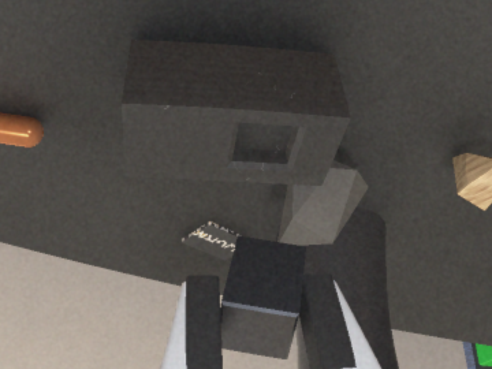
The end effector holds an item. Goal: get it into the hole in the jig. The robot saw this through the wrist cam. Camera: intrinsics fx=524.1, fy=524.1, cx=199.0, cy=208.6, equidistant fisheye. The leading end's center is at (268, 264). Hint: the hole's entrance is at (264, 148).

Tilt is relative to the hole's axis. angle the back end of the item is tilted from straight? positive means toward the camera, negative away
+19°

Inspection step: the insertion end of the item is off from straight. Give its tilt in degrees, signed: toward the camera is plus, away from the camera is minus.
-19°

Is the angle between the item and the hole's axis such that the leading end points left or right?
right

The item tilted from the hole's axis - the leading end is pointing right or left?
right

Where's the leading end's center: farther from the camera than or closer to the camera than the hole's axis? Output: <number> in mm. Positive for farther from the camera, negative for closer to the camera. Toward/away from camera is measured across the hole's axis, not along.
-20.5

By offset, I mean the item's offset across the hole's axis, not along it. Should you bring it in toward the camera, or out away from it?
Out away from it

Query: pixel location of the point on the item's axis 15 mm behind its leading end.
(260, 309)

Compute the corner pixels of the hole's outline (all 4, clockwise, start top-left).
(239, 126), (300, 130), (287, 168), (231, 165)

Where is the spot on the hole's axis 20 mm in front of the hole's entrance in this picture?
(269, 197)

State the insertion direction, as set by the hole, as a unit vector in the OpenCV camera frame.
[0.01, -0.83, 0.55]

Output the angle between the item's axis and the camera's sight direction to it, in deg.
44

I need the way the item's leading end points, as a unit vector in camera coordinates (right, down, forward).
[0.21, -0.61, 0.77]

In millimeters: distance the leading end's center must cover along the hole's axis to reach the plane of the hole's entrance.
53.8 mm
